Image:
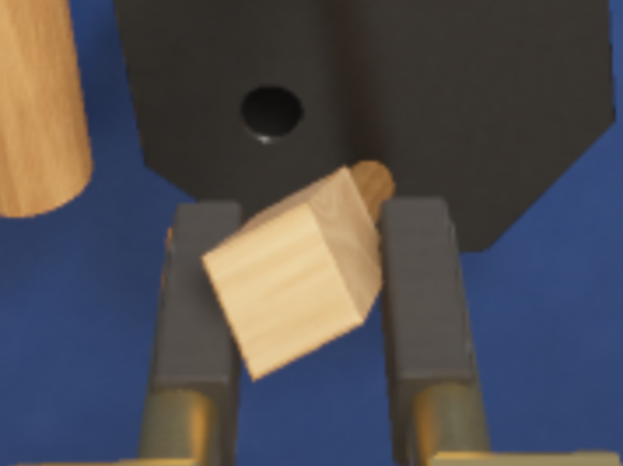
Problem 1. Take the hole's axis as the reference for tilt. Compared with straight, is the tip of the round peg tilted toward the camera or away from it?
The tip is tilted 30° away from the camera.
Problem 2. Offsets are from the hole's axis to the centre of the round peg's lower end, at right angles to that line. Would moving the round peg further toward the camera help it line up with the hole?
Yes
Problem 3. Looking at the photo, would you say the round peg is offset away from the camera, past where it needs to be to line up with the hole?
Yes
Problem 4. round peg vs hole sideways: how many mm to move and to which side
18 mm, left
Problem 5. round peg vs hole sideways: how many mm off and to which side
18 mm, right
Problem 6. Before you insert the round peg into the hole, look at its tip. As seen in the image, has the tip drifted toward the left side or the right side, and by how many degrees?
The right side, 10 degrees
